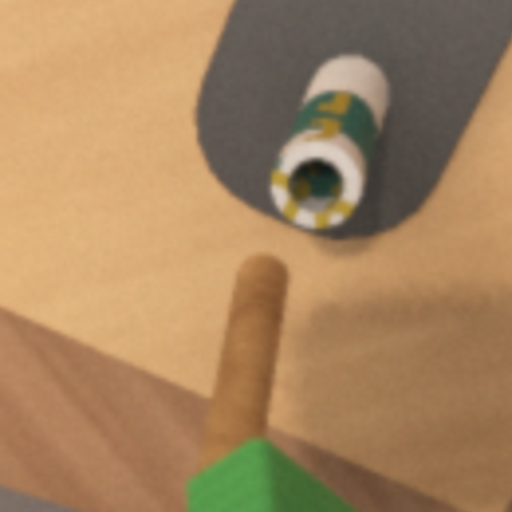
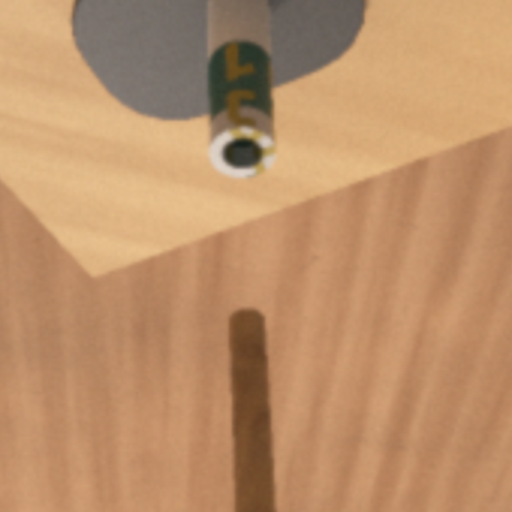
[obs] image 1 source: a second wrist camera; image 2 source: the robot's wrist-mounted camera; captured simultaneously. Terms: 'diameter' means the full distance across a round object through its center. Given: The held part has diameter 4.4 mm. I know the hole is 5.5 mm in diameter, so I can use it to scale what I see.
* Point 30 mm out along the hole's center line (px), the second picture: (248, 339)
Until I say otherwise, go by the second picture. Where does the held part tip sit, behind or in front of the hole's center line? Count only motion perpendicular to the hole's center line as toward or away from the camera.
Behind
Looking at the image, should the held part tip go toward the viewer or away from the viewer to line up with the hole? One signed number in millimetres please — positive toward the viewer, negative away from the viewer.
1.8
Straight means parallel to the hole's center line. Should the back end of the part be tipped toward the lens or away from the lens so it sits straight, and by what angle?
Away from the lens, 7°
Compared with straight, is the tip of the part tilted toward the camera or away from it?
The tip is tilted 7° away from the camera.
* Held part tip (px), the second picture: (246, 321)
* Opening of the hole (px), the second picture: (242, 153)
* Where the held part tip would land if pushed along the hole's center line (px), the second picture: (242, 163)
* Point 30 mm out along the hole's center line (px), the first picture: (268, 313)
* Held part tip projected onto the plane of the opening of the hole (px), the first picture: (304, 171)
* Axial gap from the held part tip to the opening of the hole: 25.8 mm
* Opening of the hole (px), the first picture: (315, 185)
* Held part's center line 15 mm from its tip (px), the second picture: (251, 416)
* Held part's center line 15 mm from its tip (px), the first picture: (246, 371)
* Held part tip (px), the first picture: (263, 277)
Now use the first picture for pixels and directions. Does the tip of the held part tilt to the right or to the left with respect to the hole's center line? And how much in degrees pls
Left, 5°
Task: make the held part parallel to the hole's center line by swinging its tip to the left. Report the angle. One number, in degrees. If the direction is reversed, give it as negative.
-5
